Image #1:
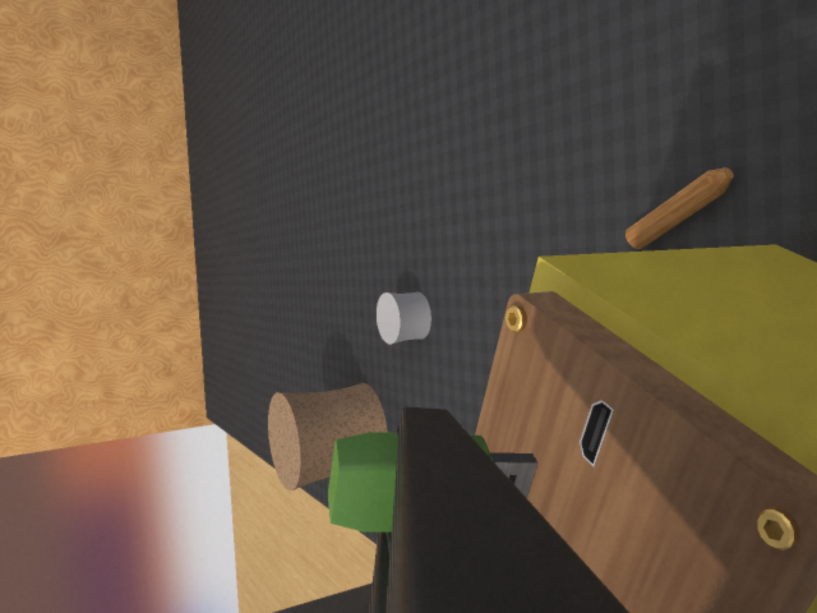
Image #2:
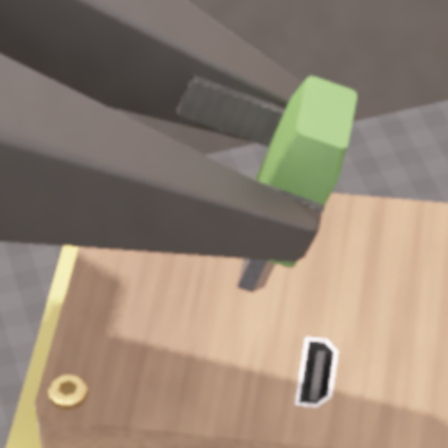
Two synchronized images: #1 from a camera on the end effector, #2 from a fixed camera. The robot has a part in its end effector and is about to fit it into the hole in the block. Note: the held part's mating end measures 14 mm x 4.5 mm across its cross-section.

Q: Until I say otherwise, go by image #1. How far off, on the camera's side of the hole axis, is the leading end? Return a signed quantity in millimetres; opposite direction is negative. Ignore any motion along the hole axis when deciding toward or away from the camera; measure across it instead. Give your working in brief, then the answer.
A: Image #1: leading end at (526,484), hole at (594,430)
Image #2: leading end at (256,262), hole at (317,372)
Let g be the gap along the axis, d the offset away from image #1's camera, and s the offset downward in image #1
s ≈ 7.1 mm
In image #1 it looks 14.8 mm out along the axis: 0.74 g + 0.67 d - 0.02 s = 14.8
In image #2 it looks -10.3 mm across the axis (right is positive): 0.77 d - 0.64 s = -10.3
Solving: g = 27.0 mm, d = -7.5 mm
So: 7.5

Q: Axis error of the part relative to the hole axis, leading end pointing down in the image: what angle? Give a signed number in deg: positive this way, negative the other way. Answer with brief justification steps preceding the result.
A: Leading end at (526,484)
30 mm back along its center line: (369,481)
If it were straight, that would be at (384,519)
The difference has a component of 39.9 px up in the image
At about 5.95 px/mm, that's 39.9 / 5.95 = 6.7 mm
Its rear end leans asin(6.7 / 30) = 13° that way, so its leading end points down in the image
So: 13

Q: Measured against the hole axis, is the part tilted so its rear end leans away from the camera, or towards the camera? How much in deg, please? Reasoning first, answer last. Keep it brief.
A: If it were straight, the part would be seen about 54° from end-on
It's seen about 67° from end-on
Its rear end leans 67 - 54 = 13° away from the camera, so its leading end points towards the camera
So: 13° away
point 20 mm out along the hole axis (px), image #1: (522,446)
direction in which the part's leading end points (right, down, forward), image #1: [0.97, 0.07, 0.22]
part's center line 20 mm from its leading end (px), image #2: (293,183)
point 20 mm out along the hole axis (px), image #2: (318,294)
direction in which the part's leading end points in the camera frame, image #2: [-0.27, 0.66, 0.71]
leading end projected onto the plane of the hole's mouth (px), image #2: (258,368)
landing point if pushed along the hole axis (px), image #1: (628,458)

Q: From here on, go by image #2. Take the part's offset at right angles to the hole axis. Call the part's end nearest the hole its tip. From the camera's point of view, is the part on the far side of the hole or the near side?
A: The far side

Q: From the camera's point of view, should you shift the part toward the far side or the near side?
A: The near side
